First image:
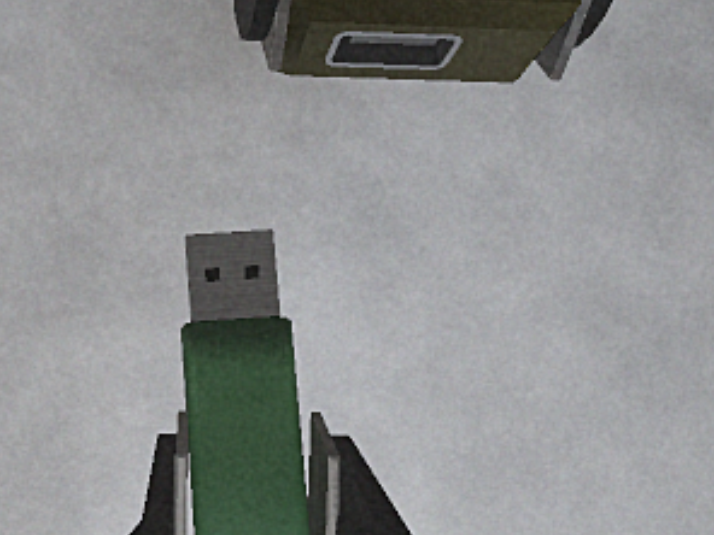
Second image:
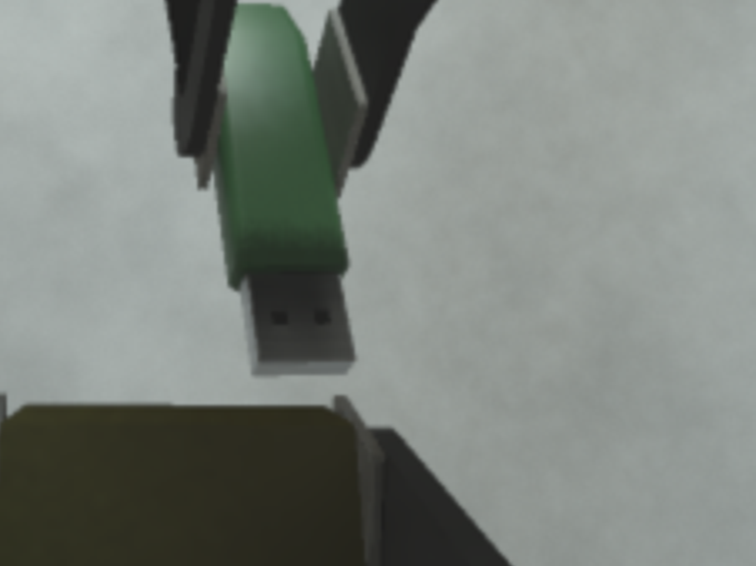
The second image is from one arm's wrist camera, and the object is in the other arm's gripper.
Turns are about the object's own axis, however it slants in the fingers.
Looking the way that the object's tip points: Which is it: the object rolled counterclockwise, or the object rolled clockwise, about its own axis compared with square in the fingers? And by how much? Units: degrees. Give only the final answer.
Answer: 1 degree clockwise
